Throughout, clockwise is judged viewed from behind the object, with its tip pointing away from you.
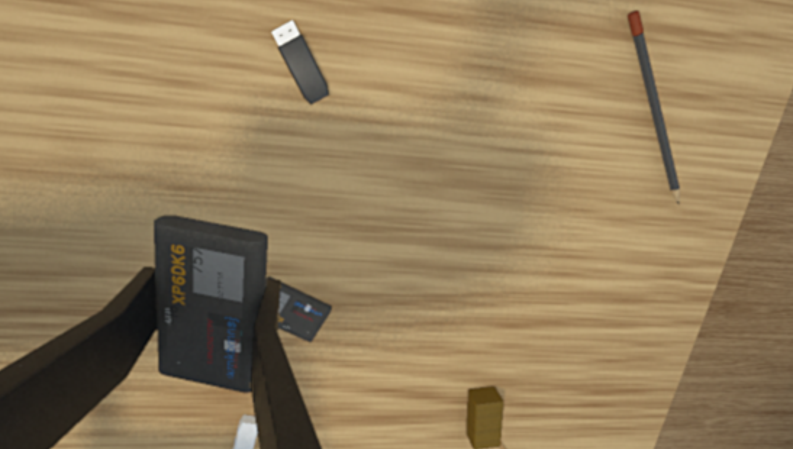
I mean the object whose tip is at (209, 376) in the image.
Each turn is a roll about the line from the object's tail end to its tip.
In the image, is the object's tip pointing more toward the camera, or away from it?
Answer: away

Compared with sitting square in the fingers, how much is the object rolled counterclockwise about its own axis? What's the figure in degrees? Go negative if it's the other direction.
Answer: -12
